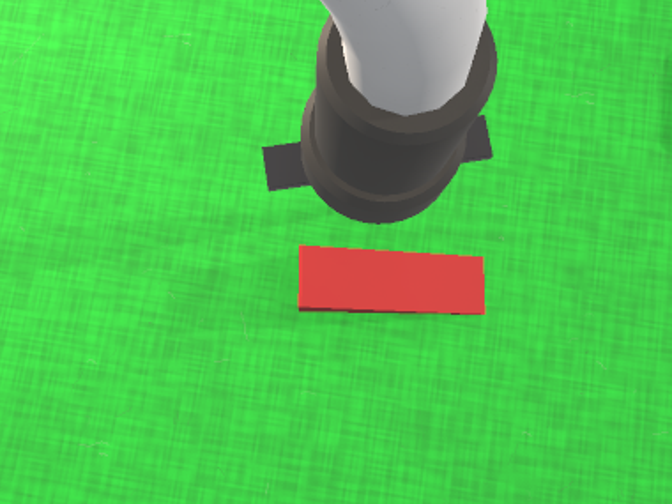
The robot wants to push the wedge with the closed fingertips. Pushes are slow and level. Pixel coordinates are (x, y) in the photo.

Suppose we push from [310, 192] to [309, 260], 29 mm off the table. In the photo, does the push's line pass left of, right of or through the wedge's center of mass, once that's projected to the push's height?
Left of it

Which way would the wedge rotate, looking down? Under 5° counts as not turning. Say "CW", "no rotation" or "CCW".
CCW
